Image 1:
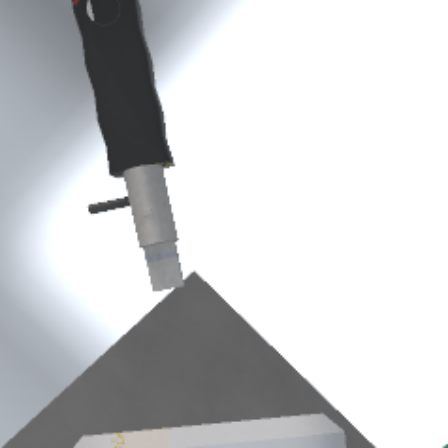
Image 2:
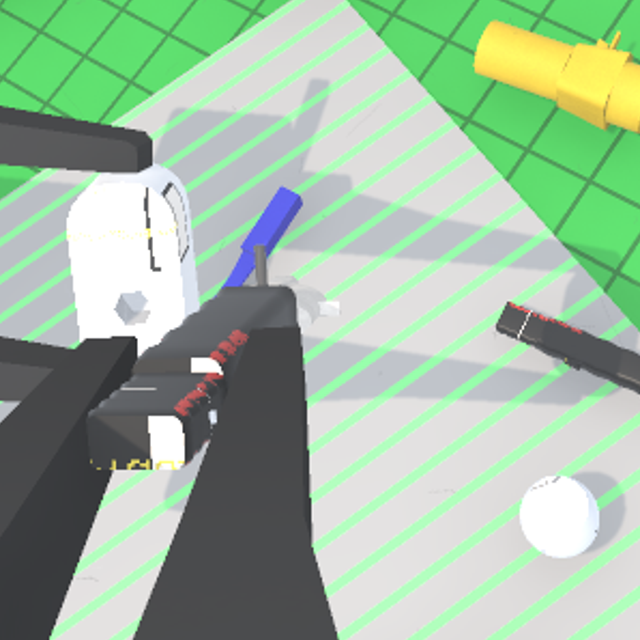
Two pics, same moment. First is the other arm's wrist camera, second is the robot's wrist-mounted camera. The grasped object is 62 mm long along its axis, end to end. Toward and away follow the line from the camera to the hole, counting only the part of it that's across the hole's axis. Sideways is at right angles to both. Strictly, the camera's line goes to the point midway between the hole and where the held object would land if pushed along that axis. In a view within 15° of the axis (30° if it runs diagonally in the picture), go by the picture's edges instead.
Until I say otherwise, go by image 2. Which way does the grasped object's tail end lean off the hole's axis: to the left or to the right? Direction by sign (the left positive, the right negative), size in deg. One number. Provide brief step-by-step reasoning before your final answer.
Tip at (286, 292)
50 mm back along its center line: (175, 401)
If it were straight, that would be at (248, 458)
The difference has a component of 88.5 px to the left
At about 10.7 px/mm, that's 88.5 / 10.7 = 8.3 mm
Its tail end leans asin(8.3 / 50) = 10° that way, so its tip points to the right
So: 10
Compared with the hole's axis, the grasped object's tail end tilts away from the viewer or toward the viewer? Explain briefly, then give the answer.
Tip at (286, 292)
50 mm back along its center line: (175, 401)
If it were straight, that would be at (248, 458)
The difference has a component of 22.3 px toward the viewer
At about 9.92 px/mm, that's 22.3 / 9.92 = 2.2 mm
Its tail end leans asin(2.2 / 50) = 3° that way, so its tip points away from the viewer
So: Toward
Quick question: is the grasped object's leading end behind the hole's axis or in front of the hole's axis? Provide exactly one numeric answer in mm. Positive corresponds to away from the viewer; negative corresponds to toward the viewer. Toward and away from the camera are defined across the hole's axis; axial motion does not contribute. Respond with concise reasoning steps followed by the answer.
Image 2: tip at (286, 292), hole at (133, 308)
Image 1: tip at (169, 289), hole at (221, 423)
Let g be the gap along the axis, d the offset away from image 2's camera, and s the offset to the right in image 2
s ≈ 18.5 mm
In image 2 it looks -11.2 mm out along the axis: 0.36 g + 0.92 d - 0.12 s = -11.2
In image 1 it looks 18.8 mm out along the axis: 1.0 g = 18.8
Solving: g = 18.8 mm, d = -17.1 mm
So: -17.1
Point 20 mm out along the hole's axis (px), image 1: (205, 252)
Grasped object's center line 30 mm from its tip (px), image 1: (121, 70)
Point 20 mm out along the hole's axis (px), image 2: (105, 357)
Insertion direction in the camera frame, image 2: [0.09, -0.23, 0.97]
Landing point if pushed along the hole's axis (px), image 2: (296, 251)
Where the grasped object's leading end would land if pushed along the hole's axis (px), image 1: (181, 427)
